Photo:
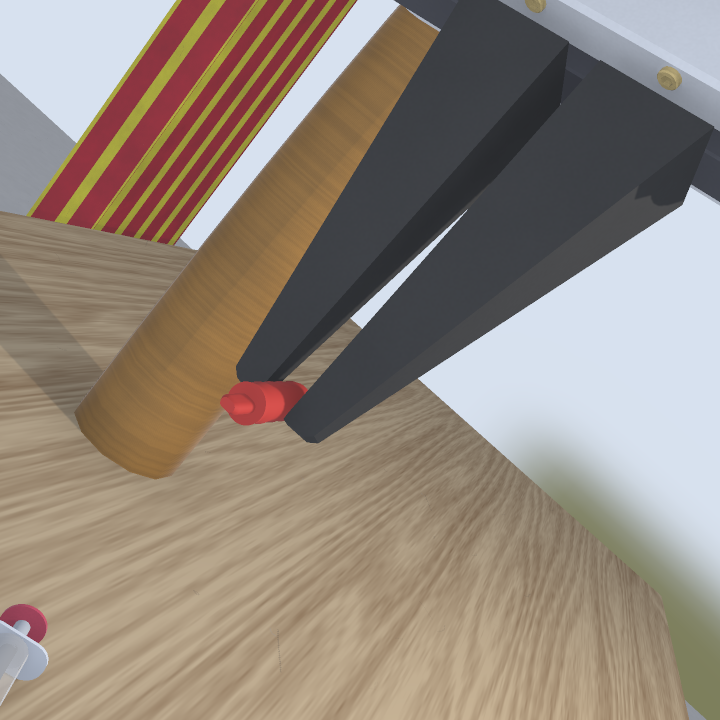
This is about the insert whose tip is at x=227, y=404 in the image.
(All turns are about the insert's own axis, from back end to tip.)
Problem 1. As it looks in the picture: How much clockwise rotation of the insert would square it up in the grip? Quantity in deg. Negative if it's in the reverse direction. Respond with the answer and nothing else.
-4.2
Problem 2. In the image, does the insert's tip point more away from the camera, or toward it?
toward
